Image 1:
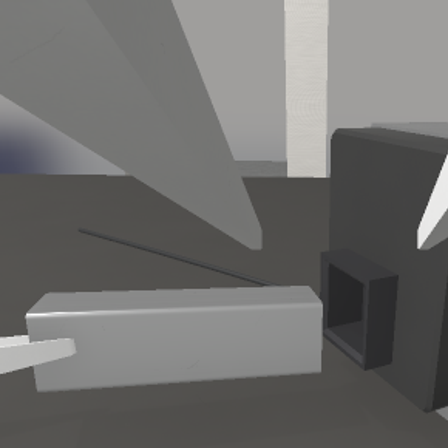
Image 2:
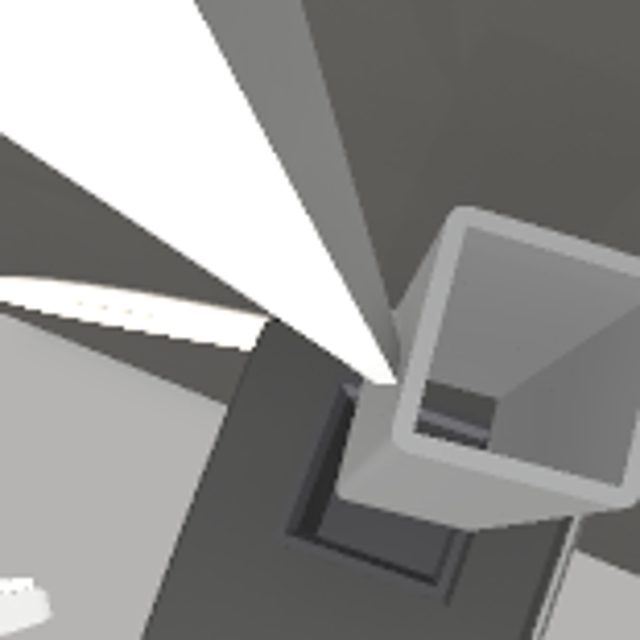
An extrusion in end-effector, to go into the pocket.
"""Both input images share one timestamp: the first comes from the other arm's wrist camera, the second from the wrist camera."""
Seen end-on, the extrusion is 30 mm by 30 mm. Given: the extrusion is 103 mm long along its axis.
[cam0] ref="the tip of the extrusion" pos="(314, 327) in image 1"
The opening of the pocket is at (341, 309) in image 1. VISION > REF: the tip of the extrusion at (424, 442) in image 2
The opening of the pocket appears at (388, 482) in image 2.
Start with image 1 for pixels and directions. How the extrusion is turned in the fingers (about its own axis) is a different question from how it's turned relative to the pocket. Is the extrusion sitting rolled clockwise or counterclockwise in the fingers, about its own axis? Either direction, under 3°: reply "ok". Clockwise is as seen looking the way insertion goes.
Clockwise
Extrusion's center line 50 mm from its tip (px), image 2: (466, 412)

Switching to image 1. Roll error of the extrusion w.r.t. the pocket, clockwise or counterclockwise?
Counterclockwise

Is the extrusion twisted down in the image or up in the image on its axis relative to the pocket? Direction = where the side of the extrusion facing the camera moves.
Up

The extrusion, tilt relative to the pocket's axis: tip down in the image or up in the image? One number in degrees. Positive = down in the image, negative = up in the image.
9

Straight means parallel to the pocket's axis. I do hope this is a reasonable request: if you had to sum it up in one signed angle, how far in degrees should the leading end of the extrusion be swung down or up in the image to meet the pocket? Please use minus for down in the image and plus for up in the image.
+9°
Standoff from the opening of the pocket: 9.7 mm
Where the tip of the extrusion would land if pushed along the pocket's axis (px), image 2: (429, 453)

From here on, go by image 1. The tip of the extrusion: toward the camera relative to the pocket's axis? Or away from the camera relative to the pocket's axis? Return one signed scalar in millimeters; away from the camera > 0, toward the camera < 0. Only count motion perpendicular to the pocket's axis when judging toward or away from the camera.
9.3

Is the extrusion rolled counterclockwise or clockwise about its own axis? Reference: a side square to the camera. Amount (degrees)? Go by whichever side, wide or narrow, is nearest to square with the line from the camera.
Clockwise, 19°
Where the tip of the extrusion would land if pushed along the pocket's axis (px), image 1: (334, 323)
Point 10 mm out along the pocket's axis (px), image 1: (320, 314)
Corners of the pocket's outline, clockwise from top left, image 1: (324, 263), (363, 286), (359, 358), (323, 328)

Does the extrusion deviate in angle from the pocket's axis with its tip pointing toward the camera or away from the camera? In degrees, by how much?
Toward, 13°

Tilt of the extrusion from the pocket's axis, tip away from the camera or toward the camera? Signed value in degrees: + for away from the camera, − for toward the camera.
-13
